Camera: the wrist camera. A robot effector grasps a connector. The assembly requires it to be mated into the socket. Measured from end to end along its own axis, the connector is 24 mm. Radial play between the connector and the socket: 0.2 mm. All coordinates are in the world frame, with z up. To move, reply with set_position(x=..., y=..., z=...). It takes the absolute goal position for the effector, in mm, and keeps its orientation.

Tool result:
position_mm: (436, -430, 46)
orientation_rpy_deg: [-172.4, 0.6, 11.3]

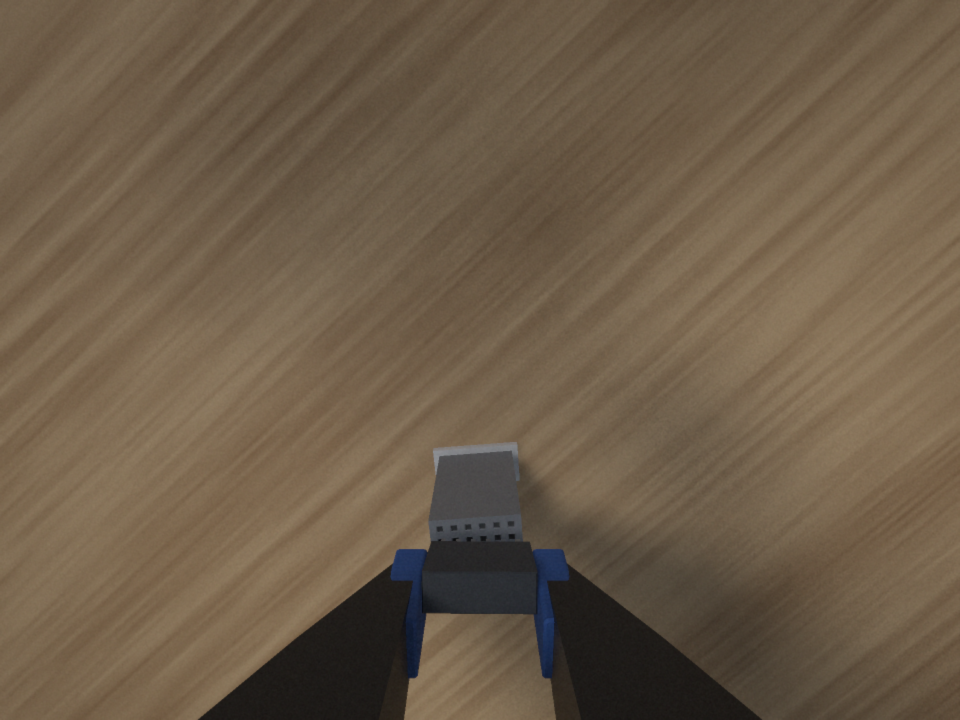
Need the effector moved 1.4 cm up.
set_position(x=436, y=-430, z=60)
